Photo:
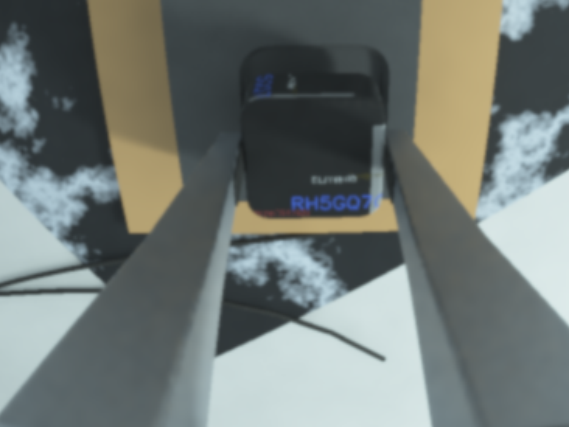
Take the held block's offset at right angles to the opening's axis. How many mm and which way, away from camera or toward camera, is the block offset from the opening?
4 mm away from the camera.
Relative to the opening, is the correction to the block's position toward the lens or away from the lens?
Toward the lens
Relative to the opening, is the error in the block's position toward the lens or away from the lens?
Away from the lens
